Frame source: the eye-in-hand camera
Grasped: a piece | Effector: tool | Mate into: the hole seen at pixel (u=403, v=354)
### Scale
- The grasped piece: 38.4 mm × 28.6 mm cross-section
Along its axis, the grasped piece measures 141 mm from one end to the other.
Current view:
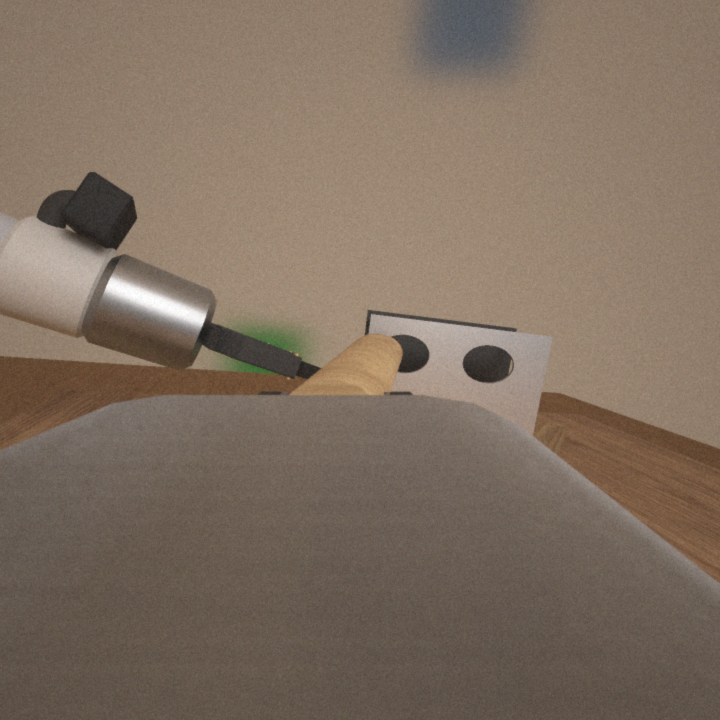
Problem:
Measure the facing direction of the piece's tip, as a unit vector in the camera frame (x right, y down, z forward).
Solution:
[0.16, -0.19, 0.97]

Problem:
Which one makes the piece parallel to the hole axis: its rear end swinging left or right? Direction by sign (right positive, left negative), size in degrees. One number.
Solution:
9

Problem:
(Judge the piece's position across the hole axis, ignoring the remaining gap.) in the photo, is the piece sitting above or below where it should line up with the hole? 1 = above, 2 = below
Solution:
1

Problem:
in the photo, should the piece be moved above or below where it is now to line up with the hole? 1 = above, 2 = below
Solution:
2

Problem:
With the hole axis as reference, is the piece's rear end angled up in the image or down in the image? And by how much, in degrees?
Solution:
down, 2°

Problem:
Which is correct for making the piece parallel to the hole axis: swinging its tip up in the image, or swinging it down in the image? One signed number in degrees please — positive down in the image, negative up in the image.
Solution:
2

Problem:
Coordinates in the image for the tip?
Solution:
x=376, y=353

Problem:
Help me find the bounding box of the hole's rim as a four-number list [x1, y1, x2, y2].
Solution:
[378, 334, 429, 373]

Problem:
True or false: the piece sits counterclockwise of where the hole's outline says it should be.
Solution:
True.

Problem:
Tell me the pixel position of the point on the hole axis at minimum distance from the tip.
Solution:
x=404, y=355

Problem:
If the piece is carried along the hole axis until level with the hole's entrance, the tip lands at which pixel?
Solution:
x=375, y=352
